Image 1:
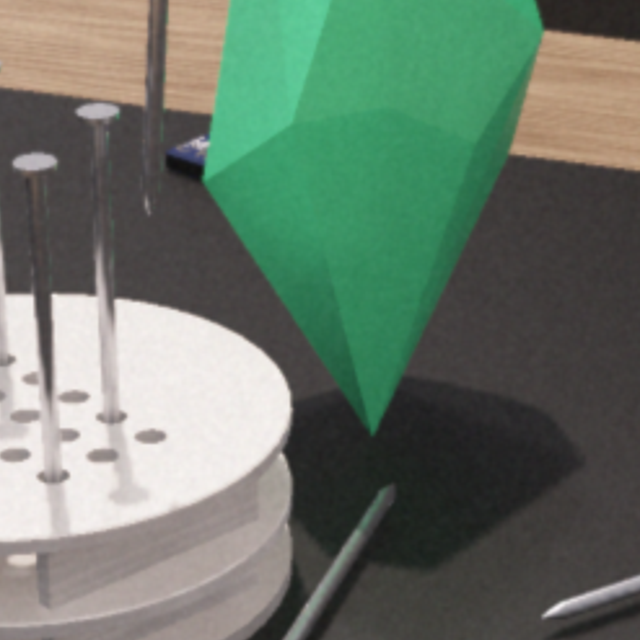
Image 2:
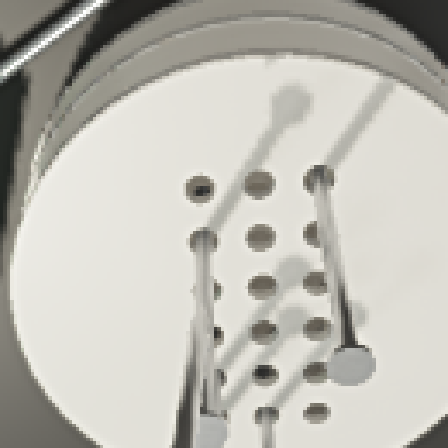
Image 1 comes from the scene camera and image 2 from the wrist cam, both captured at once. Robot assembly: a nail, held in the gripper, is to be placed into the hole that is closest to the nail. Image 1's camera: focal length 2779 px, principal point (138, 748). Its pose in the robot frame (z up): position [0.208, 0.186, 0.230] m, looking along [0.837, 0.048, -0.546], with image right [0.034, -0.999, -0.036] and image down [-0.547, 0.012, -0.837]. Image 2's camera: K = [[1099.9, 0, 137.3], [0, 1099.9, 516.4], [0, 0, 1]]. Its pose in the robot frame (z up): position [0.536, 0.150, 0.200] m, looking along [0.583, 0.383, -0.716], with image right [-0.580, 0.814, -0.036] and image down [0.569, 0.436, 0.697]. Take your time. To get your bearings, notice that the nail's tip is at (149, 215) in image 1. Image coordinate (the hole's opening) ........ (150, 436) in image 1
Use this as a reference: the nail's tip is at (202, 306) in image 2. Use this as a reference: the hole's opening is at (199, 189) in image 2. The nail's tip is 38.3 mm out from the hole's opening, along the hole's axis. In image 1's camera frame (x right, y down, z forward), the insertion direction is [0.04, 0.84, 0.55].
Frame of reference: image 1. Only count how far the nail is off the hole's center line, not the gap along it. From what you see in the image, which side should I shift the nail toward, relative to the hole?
The left
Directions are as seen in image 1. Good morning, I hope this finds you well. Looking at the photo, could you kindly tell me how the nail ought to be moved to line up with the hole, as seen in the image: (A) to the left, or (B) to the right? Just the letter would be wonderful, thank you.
A
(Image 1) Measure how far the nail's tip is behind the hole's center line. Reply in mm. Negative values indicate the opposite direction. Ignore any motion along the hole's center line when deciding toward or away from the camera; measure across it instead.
-2.0
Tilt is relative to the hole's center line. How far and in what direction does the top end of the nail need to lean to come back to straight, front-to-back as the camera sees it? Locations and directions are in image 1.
2.1° toward the camera
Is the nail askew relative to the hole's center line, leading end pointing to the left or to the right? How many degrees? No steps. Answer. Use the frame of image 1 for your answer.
4.3° left
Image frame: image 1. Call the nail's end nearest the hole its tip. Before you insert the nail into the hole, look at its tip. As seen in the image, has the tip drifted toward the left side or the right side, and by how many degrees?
The left side, 4.3 degrees
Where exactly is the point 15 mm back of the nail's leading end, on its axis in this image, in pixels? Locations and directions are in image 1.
(153, 118)
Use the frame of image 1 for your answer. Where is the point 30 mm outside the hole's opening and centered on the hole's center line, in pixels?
(144, 261)
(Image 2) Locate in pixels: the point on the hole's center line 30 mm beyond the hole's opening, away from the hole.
(200, 288)
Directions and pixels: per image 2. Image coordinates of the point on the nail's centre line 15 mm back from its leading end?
(194, 369)
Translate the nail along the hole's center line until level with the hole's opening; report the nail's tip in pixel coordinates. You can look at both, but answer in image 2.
(201, 176)
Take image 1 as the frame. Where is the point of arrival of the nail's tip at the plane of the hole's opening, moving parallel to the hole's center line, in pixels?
(157, 441)
